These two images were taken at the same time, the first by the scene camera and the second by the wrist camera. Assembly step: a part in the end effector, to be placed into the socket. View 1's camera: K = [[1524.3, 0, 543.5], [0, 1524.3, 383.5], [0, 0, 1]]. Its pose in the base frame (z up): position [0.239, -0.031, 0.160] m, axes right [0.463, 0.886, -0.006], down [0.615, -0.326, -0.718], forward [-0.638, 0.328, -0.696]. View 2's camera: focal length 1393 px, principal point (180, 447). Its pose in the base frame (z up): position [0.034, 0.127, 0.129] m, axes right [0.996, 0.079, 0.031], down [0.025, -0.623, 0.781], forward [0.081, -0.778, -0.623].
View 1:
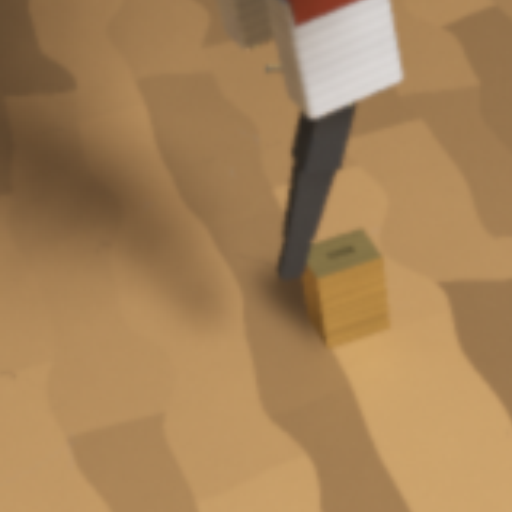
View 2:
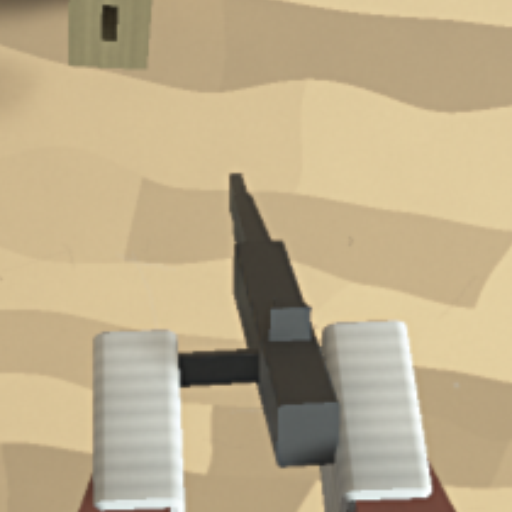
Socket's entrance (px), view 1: (340, 252)
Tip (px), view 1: (289, 277)
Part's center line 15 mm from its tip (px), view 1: (307, 199)
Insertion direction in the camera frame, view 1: [0.01, 0.72, 0.70]
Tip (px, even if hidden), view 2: (234, 186)
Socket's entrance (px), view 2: (109, 23)
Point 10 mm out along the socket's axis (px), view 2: (109, 77)
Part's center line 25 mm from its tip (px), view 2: (262, 282)
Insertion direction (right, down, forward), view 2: [-0.03, -0.78, 0.62]
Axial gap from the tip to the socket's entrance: 11.2 mm
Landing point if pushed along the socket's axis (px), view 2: (229, 126)
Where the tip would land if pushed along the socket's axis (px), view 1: (297, 329)
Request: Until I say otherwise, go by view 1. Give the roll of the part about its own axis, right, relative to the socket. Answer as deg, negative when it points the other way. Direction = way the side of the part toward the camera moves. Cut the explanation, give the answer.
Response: +4.4
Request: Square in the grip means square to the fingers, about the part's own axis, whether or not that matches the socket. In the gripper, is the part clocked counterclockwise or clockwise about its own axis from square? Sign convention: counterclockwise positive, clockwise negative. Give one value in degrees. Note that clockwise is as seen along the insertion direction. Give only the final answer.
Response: -0.9
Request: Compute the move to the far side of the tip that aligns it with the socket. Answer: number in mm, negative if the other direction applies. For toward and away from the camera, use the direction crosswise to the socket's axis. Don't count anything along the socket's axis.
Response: +18.5
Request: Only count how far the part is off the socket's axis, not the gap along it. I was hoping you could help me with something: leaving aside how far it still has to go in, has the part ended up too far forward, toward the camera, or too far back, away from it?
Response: forward
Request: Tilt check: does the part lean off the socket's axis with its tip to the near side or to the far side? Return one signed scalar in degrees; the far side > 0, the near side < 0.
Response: -3.3
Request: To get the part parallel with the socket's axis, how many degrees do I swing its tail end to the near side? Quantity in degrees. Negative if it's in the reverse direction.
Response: +3.3
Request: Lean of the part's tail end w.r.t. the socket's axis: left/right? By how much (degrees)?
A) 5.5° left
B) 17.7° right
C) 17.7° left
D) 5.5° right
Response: B
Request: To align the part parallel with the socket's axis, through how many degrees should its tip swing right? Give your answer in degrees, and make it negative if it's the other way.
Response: +17.7
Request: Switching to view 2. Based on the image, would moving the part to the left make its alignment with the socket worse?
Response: No
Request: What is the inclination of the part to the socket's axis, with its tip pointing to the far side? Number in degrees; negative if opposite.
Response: +17.6
